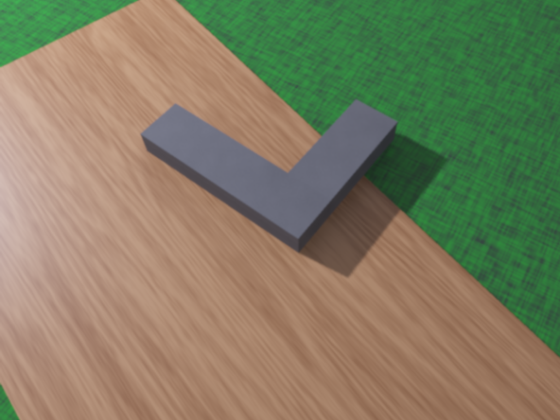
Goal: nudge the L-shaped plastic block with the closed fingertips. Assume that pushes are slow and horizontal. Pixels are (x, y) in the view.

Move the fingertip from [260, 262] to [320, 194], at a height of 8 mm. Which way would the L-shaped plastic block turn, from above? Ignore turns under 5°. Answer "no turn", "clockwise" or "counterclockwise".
counterclockwise
